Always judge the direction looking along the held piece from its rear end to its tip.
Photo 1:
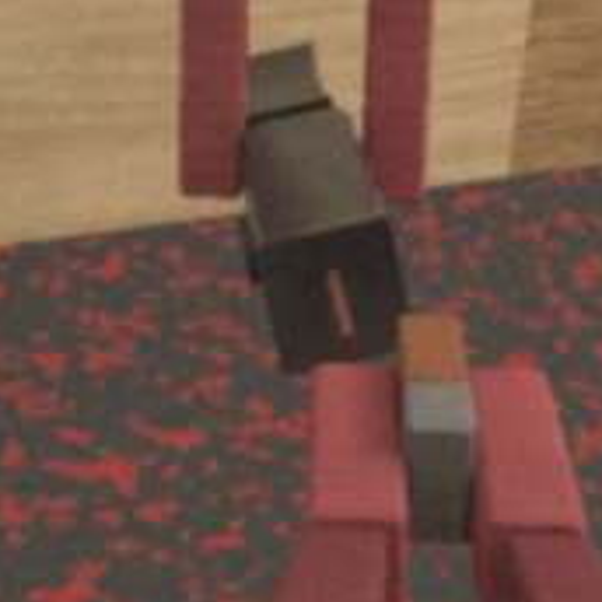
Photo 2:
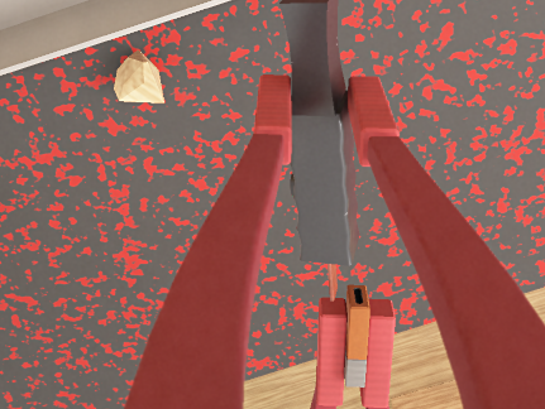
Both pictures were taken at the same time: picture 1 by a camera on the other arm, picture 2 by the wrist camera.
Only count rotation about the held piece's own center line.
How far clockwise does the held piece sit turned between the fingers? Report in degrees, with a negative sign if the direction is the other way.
14
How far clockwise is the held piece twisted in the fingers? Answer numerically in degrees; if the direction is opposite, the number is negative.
14
